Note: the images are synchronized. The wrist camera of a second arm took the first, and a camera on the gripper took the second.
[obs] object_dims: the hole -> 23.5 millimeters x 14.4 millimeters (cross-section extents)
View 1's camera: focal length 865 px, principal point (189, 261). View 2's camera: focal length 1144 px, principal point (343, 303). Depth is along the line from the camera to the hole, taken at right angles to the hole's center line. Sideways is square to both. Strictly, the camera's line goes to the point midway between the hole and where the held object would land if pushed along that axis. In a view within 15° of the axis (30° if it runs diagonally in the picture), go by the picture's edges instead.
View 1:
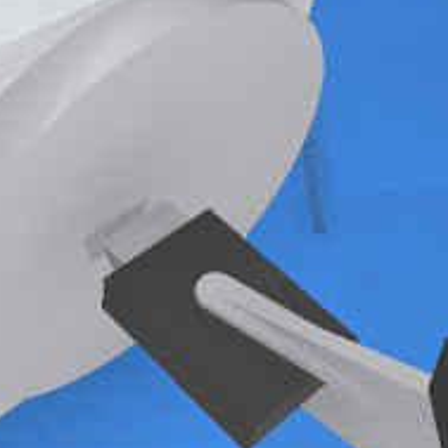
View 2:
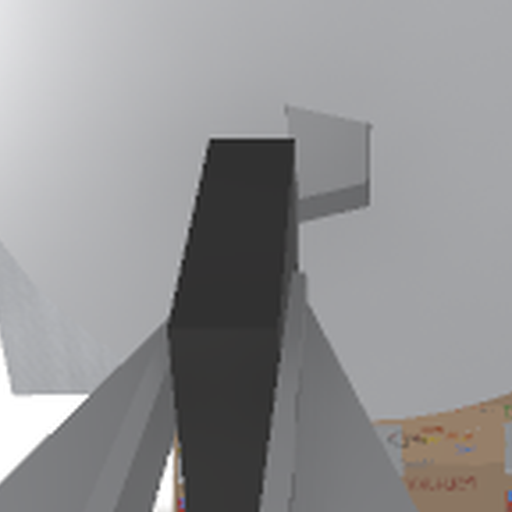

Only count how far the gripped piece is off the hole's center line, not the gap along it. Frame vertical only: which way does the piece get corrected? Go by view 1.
Toward the bottom
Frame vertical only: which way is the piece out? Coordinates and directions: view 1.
Toward the top
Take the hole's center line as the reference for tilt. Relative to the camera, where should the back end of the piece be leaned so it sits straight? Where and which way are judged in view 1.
Away from the camera
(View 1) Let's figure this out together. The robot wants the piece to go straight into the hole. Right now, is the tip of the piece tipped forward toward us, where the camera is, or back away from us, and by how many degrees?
Back away from us, 2 degrees.
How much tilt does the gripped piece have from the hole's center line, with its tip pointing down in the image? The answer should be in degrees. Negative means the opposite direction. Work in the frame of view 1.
1
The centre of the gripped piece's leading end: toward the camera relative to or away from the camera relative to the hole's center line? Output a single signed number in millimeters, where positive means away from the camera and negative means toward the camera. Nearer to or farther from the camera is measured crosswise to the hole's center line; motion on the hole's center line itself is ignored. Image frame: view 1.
-12
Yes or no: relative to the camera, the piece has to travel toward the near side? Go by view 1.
No
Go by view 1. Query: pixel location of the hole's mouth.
(115, 233)
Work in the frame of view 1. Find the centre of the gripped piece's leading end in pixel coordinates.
(132, 235)
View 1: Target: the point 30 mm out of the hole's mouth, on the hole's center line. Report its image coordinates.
(189, 305)
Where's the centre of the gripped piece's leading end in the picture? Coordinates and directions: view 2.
(260, 209)
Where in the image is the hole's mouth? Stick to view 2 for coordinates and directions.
(329, 166)
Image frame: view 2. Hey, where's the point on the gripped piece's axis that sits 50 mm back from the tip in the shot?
(237, 391)
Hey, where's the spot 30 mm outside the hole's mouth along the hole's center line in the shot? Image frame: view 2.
(333, 255)
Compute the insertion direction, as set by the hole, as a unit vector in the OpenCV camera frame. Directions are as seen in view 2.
[-0.03, -0.55, 0.83]
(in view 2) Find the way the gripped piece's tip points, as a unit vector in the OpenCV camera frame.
[0.00, -0.56, 0.83]
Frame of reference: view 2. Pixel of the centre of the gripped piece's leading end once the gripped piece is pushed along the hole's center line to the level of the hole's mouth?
(261, 183)
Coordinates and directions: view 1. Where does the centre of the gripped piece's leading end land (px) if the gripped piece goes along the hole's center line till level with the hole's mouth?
(108, 212)
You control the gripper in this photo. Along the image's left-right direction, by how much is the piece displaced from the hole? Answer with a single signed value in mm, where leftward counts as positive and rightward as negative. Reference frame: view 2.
+12 mm
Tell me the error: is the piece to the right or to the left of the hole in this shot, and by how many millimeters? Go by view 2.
To the left, 12 millimeters
